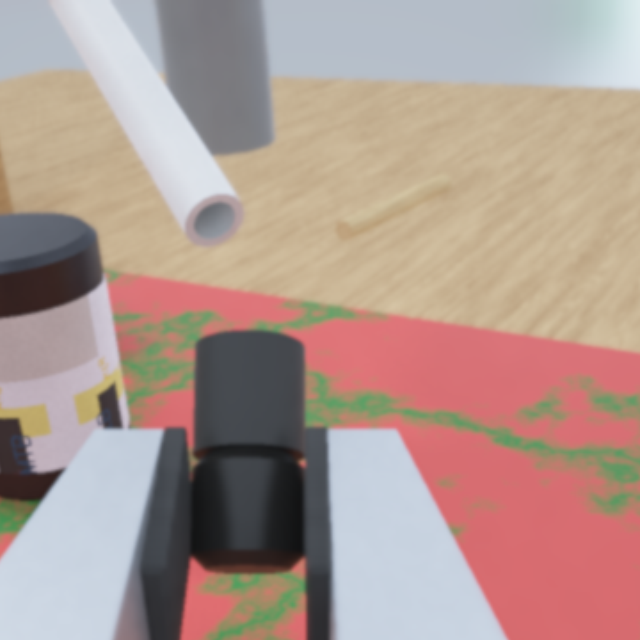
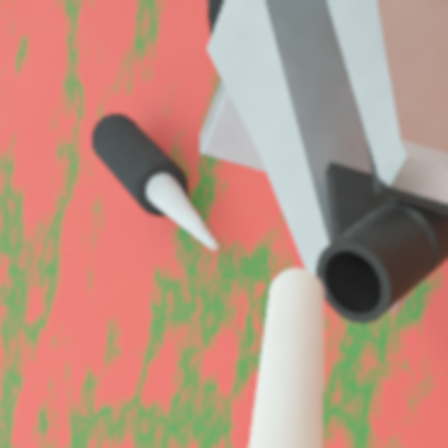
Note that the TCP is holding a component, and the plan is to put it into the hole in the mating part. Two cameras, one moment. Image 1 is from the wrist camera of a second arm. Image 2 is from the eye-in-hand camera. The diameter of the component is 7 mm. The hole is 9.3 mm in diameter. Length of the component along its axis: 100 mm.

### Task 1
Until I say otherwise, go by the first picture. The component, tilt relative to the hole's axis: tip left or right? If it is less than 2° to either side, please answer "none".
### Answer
right
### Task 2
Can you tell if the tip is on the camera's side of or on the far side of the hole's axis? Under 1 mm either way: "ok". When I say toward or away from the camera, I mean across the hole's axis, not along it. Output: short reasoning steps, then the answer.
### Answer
The first picture: tip at (214, 220), hole at (250, 348)
The second picture: tip at (297, 295), hole at (352, 282)
Let g be the gap along the axis, d the offset away from the first picture's camera, and s the offset to the right in the first picture
s ≈ -4.0 mm
In the first picture it looks 13.6 mm out along the axis: 0.95 g - 0.32 d - 0.01 s = 13.6
In the second picture it looks -3.1 mm across the axis (down is positive): 0.93 d + 0.36 s = -3.1
Solving: g = 13.7 mm, d = -1.8 mm
Answer: camera's side
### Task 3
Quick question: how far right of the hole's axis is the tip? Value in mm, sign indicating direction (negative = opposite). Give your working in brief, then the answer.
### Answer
Tip at (214, 220), hole at (250, 348)
Gap along the axis ≈ 13.8 mm
Pushed straight in, it lands at (212, 342)
Its miss has a component of 37.8 px left
Scale that way ≈ 9.38 px/mm
Offset = 37.8 / 9.38 = 4.0 mm
Answer: -4.0
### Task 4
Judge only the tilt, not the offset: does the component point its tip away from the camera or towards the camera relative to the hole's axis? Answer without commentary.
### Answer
towards
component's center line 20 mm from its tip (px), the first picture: (151, 118)
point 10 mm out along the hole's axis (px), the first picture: (251, 261)
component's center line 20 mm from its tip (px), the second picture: (293, 345)
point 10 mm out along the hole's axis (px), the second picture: (313, 314)
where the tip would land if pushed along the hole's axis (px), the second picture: (352, 253)
